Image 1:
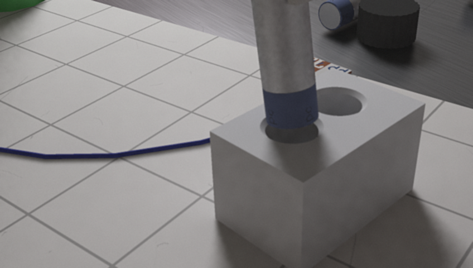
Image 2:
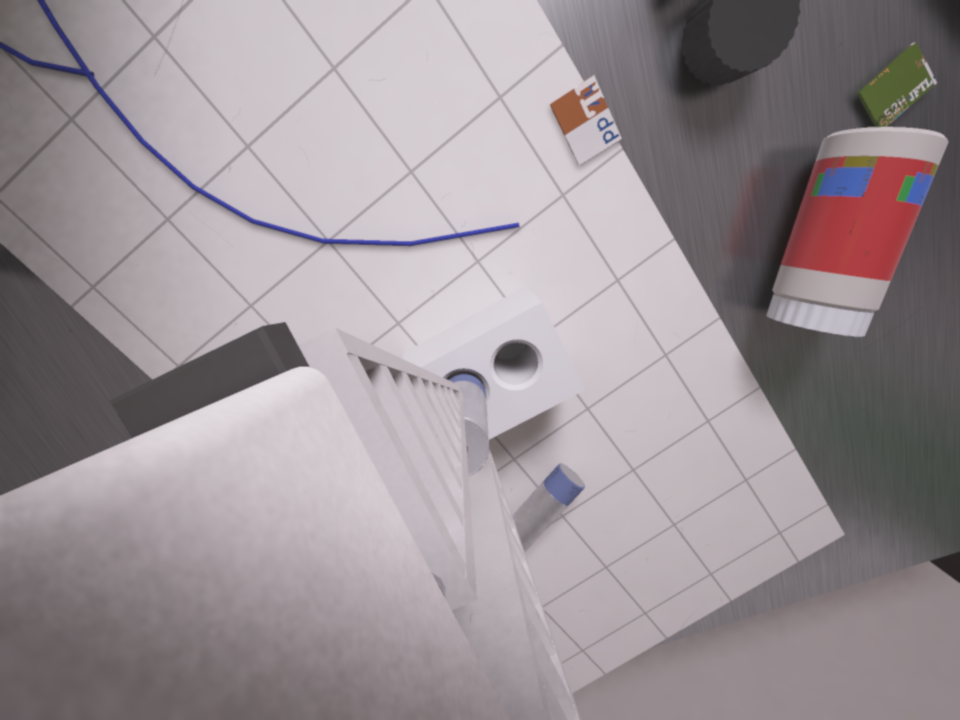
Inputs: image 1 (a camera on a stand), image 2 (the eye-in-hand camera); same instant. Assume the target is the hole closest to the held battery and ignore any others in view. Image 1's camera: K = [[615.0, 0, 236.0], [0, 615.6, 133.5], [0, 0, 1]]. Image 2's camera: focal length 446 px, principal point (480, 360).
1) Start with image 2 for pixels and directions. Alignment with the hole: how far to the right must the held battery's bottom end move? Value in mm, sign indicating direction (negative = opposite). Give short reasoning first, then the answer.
Tip at (464, 396), hole at (463, 393)
Gap along the axis ≈ 3.5 mm
Pushed straight in, it lands at (463, 393)
Its miss has a component of 0.5 px to the right
Scale that way ≈ 2.08 px/mm
Offset = 0.5 / 2.08 = 0.2 mm
Answer: -0.2

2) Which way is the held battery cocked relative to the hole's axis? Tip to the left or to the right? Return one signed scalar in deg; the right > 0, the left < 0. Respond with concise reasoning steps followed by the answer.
Tip at (464, 396)
10 mm back along its center line: (463, 401)
If it were straight, that would be at (464, 404)
The difference has a component of 1.2 px to the left
At about 2.21 px/mm, that's 1.2 / 2.21 = 0.5 mm
Its rear end leans asin(0.5 / 10) = 3° that way, so its tip points to the right
Answer: 3

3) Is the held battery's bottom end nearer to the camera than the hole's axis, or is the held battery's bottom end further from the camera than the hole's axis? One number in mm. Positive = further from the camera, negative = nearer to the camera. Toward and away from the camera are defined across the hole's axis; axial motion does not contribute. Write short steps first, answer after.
Image 2: tip at (464, 396), hole at (463, 393)
Image 1: tip at (292, 118), hole at (291, 126)
Let g be the gap along the axis, d the offset away from image 2's camera, and s the offset to the right in image 2
s ≈ 0.2 mm
In image 2 it looks 1.3 mm out along the axis: 0.39 g + 0.92 d = 1.3
In image 1 it looks 3.0 mm out along the axis: 0.85 g - 0.48 d + 0.21 s = 3.0
Solving: g = 3.5 mm, d = -0.1 mm
Answer: -0.1

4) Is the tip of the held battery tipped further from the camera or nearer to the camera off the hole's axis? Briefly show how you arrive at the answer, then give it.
Tip at (464, 396)
10 mm back along its center line: (463, 401)
If it were straight, that would be at (464, 404)
The difference has a component of 3.4 px nearer to the camera
At about 2.03 px/mm, that's 3.4 / 2.03 = 1.7 mm
Its rear end leans asin(1.7 / 10) = 10° that way, so its tip points further from the camera
Answer: further
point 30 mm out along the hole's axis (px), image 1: (293, 58)
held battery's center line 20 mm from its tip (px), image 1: (287, 71)
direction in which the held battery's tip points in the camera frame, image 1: [0.14, 0.91, 0.40]
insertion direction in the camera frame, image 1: [0.03, 0.85, 0.53]
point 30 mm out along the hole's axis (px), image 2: (465, 421)
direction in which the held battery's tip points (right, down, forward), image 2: [0.00, -0.16, 0.99]
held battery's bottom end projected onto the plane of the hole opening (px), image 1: (292, 126)
